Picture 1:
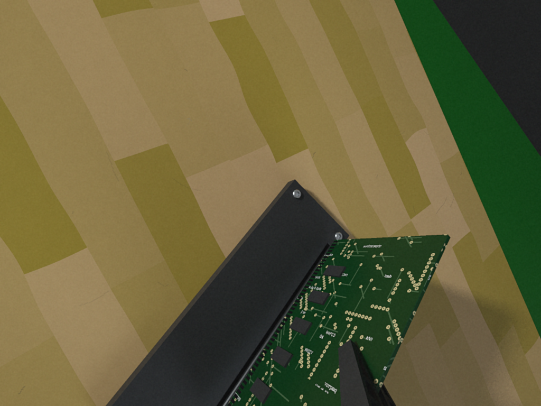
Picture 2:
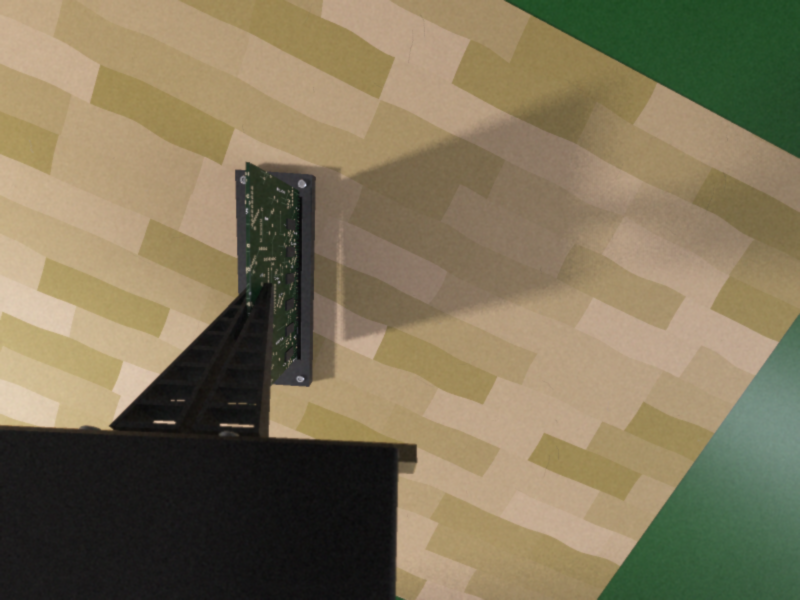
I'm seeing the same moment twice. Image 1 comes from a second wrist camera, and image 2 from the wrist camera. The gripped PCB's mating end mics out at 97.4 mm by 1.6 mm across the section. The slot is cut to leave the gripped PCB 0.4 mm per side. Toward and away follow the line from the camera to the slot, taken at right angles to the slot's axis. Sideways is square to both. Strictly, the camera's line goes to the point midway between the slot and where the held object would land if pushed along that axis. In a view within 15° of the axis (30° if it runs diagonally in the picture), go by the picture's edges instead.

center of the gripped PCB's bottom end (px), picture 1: (282, 322)
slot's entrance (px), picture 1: (274, 325)
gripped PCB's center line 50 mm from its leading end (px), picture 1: (357, 354)
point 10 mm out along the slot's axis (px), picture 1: (284, 330)
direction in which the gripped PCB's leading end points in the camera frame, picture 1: [-0.44, 0.13, 0.89]
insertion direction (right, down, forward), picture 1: [-0.41, 0.12, 0.90]
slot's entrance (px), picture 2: (299, 281)
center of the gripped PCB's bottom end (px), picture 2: (296, 277)
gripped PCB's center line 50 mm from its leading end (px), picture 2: (261, 288)
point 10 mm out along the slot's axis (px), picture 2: (293, 283)
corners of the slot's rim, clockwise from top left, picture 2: (297, 199), (302, 199), (300, 356), (296, 356)
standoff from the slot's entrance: 4.7 mm
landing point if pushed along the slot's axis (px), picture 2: (299, 276)
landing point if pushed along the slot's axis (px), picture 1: (278, 320)
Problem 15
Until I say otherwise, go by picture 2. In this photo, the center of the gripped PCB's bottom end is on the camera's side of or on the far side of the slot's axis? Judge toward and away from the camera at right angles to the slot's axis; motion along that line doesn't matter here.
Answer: camera's side
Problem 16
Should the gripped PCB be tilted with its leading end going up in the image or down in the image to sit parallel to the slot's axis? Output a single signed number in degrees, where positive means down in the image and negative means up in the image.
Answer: -1
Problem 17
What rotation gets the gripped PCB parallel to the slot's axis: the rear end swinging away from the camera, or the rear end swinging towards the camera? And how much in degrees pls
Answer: away, 1°
